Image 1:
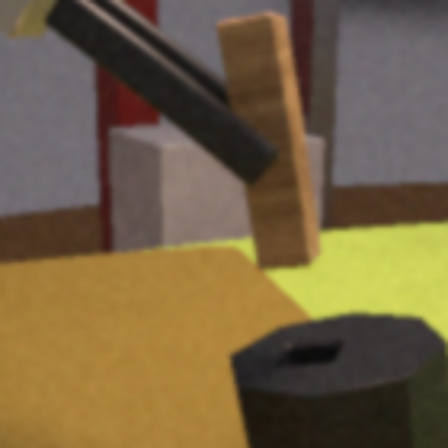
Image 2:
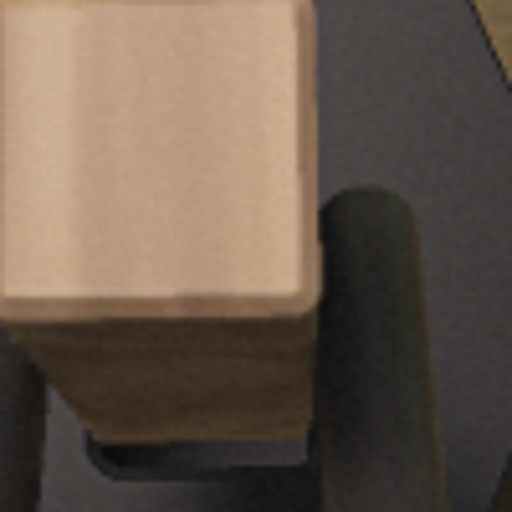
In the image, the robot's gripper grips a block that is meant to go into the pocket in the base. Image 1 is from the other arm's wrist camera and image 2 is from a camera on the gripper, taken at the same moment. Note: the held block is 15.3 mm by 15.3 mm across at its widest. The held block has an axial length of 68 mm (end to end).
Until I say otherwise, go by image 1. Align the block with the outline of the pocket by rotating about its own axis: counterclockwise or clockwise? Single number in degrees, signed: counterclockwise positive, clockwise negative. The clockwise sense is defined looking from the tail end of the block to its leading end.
0

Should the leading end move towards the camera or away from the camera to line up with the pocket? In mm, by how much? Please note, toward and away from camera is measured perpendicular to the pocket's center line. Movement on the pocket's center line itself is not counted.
0.2 mm towards

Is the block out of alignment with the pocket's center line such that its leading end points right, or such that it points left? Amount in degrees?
2° left

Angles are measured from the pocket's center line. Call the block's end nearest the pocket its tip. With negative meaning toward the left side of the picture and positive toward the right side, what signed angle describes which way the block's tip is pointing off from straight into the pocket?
-2°

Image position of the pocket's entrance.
(308, 353)

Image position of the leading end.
(290, 262)

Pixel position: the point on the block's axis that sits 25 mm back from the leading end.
(277, 174)

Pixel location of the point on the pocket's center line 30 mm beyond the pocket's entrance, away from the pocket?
(291, 253)

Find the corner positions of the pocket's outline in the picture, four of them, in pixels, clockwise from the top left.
(287, 344), (342, 340), (331, 362), (272, 366)

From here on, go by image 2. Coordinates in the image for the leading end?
(198, 332)

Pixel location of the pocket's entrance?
(206, 357)

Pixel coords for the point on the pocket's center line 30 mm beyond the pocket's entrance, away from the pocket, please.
(198, 319)

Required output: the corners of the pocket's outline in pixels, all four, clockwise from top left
(96, 250), (313, 247), (317, 465), (97, 468)

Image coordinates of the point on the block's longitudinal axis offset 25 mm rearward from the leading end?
(185, 281)

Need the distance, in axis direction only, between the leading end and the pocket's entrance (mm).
27.3

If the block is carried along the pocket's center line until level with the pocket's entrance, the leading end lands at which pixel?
(205, 365)

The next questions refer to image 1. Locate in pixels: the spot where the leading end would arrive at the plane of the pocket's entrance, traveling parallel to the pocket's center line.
(306, 353)
